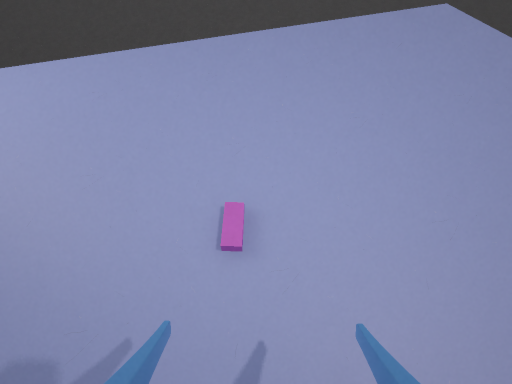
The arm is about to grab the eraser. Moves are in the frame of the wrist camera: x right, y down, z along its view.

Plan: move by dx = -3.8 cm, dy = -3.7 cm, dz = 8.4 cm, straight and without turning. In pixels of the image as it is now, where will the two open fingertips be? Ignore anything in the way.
[156, 235] and [274, 236]

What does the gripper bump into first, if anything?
Nothing

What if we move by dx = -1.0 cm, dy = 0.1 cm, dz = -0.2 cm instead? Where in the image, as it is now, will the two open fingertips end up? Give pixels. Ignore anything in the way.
[151, 331] and [339, 334]

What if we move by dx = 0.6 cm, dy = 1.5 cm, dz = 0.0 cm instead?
[181, 355] and [366, 358]
